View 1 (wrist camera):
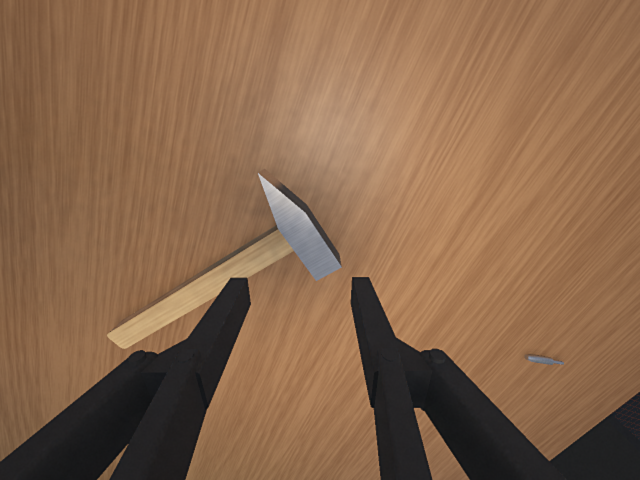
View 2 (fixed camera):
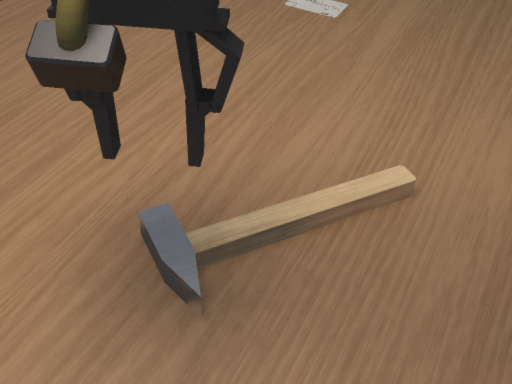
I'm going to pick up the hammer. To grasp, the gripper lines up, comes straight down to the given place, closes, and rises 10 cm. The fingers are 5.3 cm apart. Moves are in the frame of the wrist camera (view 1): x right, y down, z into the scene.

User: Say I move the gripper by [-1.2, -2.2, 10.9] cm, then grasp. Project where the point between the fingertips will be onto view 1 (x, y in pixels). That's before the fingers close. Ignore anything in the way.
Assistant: [296, 245]

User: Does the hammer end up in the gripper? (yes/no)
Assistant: no

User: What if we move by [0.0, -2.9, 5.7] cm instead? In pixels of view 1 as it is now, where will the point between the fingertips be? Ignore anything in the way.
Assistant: [306, 236]

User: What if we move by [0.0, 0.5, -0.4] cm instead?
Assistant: [299, 303]

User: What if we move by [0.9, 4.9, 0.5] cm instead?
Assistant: [318, 381]

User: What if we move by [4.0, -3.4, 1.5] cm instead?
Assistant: [370, 227]

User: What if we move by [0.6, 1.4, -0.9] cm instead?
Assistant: [311, 324]

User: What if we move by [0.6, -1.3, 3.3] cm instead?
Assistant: [313, 260]

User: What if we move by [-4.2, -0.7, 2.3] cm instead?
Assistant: [234, 271]

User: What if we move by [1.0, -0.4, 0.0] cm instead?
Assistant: [319, 283]
